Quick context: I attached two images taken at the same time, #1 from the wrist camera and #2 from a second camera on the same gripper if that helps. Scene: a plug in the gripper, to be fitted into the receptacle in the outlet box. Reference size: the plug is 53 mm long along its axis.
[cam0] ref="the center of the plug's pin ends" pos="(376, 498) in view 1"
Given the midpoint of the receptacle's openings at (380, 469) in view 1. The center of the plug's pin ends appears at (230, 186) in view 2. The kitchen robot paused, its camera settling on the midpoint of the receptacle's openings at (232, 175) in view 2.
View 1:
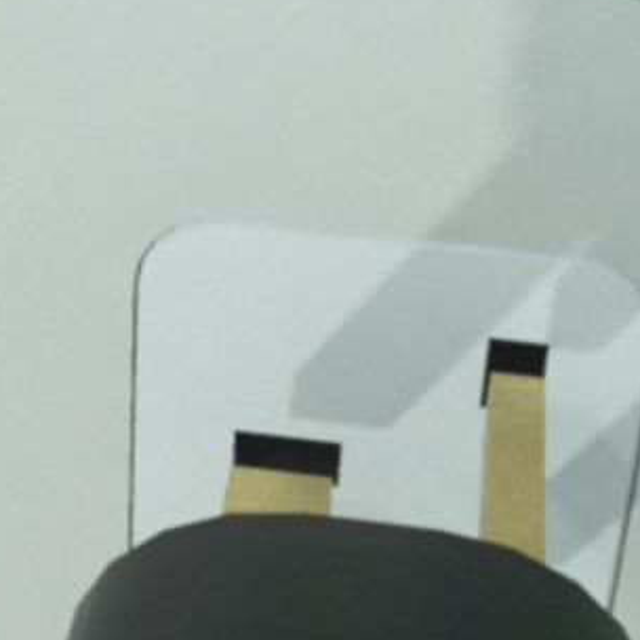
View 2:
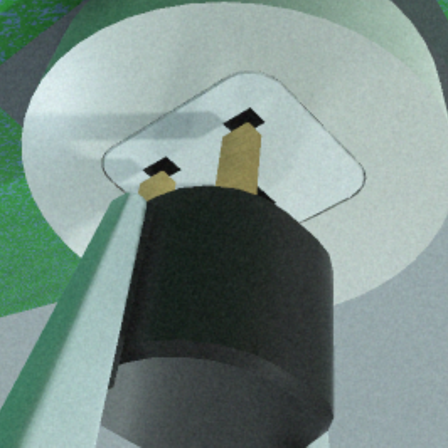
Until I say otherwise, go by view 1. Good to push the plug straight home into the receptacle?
Yes. It's lined up and straight, so guide it straight in.

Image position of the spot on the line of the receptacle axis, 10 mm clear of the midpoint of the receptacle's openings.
(369, 566)

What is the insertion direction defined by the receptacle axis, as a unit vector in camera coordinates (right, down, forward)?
[0.09, -0.44, 0.90]

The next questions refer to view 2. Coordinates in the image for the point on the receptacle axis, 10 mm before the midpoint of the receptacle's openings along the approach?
(227, 210)

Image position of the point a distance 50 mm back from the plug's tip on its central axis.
(201, 403)

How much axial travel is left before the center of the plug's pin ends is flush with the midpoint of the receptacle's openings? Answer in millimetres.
3 mm

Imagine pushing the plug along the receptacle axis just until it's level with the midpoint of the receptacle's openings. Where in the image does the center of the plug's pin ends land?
(231, 175)

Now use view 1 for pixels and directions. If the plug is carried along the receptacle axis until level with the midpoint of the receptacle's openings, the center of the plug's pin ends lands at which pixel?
(380, 468)
